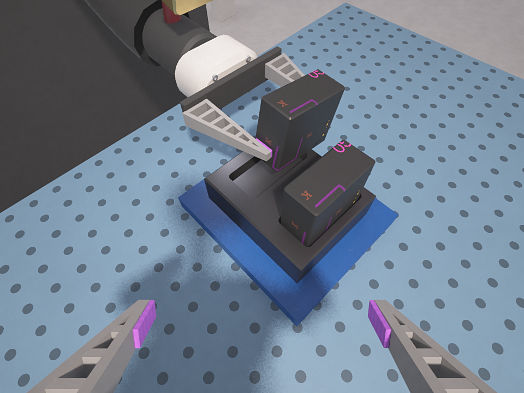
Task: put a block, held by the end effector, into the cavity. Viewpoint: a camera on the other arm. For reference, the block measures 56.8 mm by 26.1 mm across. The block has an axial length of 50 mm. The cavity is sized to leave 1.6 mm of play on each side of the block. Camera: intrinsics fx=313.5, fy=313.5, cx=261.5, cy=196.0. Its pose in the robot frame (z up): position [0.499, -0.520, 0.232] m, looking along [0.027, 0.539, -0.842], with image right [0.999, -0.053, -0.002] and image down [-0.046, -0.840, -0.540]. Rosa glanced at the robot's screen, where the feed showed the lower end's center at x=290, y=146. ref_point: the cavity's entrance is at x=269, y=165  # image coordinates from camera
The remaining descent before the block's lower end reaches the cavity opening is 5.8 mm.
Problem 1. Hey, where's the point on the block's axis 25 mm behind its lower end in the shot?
x=297, y=121

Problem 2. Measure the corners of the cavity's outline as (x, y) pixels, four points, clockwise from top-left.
x=227, y=176, x=282, y=135, x=309, y=155, x=253, y=200

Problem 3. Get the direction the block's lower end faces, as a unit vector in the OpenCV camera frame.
[-0.13, 0.58, 0.80]

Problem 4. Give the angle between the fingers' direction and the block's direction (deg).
92.8

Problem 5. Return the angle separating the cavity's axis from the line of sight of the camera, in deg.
38.3

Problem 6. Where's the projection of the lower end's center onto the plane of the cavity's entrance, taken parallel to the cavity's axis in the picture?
x=289, y=151

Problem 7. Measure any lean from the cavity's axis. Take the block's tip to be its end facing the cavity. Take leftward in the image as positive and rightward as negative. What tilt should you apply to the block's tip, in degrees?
-7.2°

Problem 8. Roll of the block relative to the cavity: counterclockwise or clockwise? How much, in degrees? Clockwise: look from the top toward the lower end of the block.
0.0°

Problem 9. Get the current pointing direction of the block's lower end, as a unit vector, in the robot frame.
[-0.13, -0.05, -0.99]

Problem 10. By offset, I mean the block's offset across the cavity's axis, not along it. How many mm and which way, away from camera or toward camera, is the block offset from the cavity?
16 mm away from the camera.

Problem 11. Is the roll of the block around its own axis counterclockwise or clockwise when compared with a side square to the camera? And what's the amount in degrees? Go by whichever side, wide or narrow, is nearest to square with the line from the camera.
32.0° clockwise

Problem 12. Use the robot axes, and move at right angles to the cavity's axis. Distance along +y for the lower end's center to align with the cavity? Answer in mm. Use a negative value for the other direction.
-13

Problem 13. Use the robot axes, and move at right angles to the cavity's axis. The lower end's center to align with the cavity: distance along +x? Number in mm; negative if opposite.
-17

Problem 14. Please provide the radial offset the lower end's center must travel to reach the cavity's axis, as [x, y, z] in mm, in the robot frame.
[-17.0, -13.4, 0.0]

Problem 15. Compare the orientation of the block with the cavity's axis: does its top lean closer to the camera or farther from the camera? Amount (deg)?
3.9° farther

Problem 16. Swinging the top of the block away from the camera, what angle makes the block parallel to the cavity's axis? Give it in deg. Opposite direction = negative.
-3.9

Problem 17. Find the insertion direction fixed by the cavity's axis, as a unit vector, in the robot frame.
[0.00, 0.00, -1.00]
